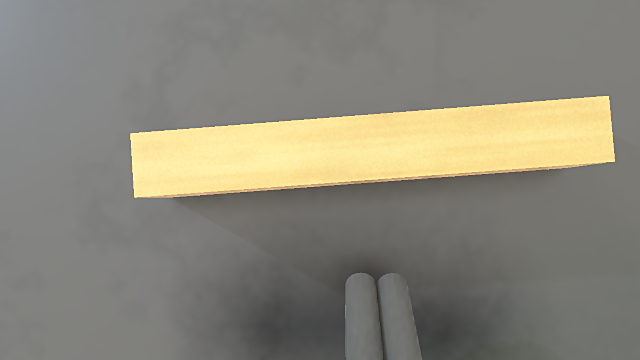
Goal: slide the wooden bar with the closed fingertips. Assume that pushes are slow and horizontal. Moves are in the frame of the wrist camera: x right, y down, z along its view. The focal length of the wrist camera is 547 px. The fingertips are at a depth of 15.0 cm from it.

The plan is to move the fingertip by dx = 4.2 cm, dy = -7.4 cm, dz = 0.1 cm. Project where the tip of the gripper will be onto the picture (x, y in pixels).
[527, 29]

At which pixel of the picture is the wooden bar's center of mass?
[365, 152]

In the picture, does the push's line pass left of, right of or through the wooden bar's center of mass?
Right of it

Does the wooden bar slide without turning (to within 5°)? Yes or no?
No

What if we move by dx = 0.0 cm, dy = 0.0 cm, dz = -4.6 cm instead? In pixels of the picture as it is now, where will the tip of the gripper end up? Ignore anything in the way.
[399, 347]
